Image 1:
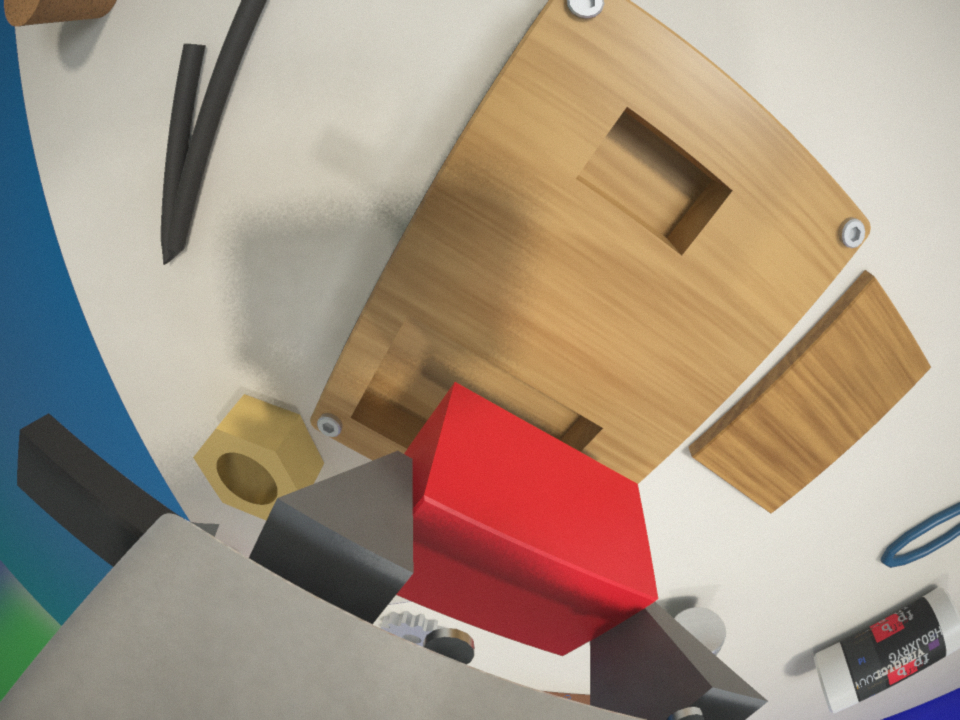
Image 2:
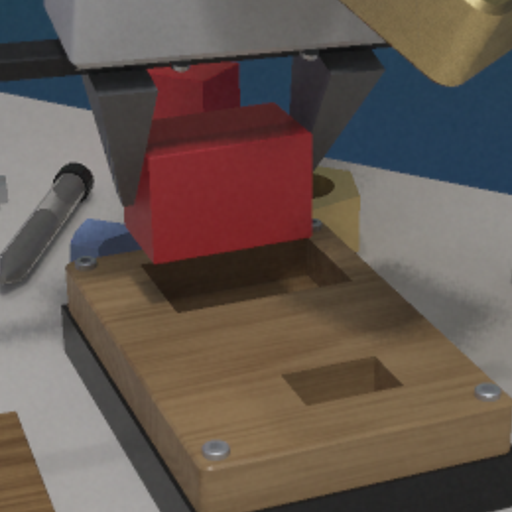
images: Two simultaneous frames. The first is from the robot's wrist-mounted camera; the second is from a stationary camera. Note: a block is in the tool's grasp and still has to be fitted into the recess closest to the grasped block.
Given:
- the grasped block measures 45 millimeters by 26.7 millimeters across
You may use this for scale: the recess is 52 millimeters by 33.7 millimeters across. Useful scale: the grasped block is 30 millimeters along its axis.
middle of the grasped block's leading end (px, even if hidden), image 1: (516,476)
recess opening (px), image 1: (472,424)
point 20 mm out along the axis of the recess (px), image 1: (461,482)
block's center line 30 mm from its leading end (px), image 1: (507,595)
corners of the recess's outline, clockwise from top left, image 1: (408,314), (603,428), (523,508), (350,417)
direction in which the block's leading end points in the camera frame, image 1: [0.10, -0.51, 0.85]
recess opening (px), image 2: (244,272)
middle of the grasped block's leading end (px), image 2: (217,232)
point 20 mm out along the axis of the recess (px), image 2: (243,207)
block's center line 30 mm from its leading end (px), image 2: (214,129)
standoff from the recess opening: 16 mm
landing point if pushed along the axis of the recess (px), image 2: (218,286)
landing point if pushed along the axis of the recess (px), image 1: (519,428)
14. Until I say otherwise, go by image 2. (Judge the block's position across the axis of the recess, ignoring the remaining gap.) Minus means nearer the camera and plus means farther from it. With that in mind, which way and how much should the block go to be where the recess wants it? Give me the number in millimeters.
+8 mm
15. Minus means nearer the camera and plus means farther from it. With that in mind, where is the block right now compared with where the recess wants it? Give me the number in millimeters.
-8 mm
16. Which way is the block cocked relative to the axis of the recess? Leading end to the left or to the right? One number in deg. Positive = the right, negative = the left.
0
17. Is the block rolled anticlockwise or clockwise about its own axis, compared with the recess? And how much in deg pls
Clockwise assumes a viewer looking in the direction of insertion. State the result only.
0°
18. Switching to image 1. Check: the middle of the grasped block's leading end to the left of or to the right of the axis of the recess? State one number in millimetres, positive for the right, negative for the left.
11
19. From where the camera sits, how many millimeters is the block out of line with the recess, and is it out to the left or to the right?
11 mm, to the right
